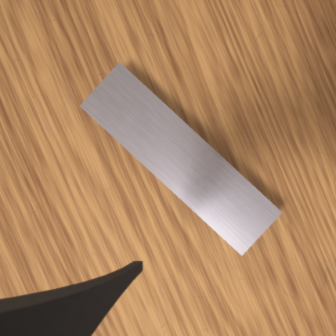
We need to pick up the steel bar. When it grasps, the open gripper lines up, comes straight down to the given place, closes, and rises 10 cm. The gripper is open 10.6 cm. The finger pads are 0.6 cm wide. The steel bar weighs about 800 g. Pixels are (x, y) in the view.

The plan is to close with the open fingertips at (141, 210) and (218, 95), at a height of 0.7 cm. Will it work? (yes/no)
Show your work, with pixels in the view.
Way in: clear.
The fingers overlap it by 0.8 cm from their tips.
Width at the pads: 4.5 cm
Once gripped, the pads press on it about 10° from head-on.
Weight: about 800 g
Center of mass: (182, 159), 0.5 cm horizontally from the middle of where it's gripped
The pads can hold that.
Answer: yes
